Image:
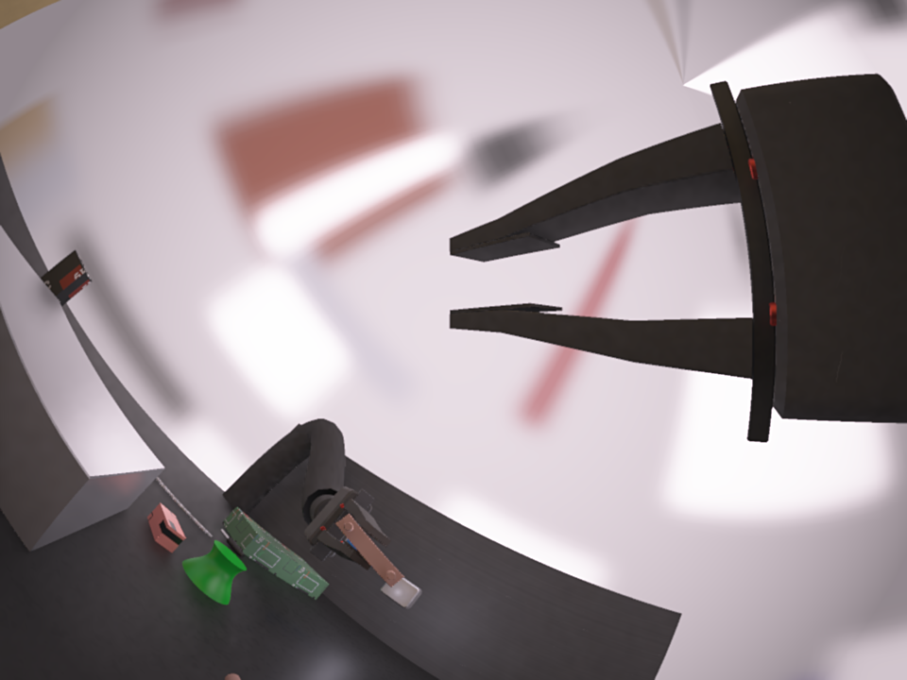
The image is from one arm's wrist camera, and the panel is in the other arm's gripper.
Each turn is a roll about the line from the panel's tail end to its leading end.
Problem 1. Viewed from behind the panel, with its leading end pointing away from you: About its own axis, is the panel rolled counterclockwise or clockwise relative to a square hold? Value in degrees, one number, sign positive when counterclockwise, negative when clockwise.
12.5
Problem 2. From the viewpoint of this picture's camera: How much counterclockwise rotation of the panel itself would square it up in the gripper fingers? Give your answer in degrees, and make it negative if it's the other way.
12.5
